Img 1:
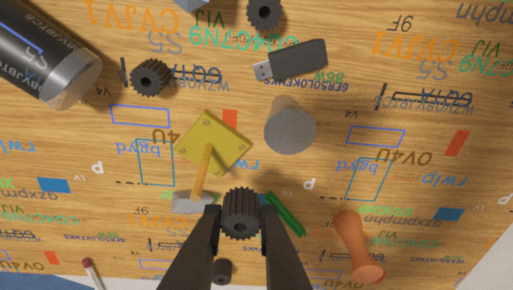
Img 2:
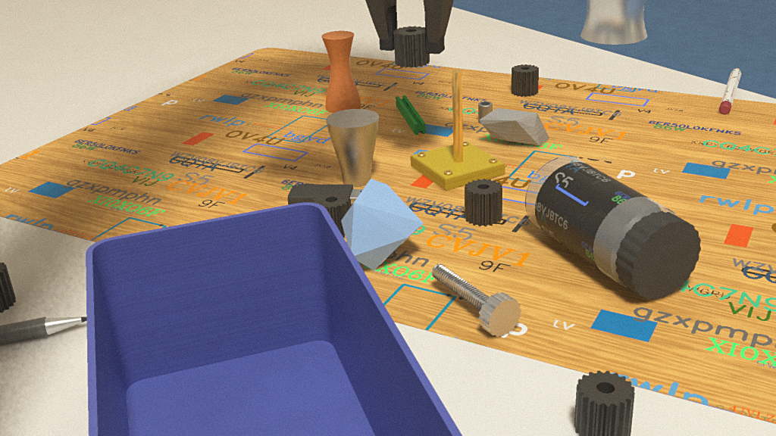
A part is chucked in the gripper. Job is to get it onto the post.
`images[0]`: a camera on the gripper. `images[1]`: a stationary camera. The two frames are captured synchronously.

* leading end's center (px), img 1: [241, 200]
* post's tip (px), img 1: [195, 198]
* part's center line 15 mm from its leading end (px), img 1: [240, 219]
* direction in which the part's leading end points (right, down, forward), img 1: [0.00, -0.51, 0.86]
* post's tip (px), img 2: [456, 70]
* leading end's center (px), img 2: [412, 62]
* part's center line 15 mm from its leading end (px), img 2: [411, 38]
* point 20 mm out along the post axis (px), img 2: [456, 38]
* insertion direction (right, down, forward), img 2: [0.05, 0.89, 0.45]
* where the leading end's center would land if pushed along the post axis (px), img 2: [412, 68]
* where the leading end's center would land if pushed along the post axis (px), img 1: [241, 195]

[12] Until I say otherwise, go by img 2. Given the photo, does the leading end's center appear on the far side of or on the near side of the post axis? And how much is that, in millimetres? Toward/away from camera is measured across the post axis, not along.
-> 8.0 mm to the far side

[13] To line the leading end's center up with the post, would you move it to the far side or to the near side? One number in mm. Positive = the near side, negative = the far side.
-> 8.0
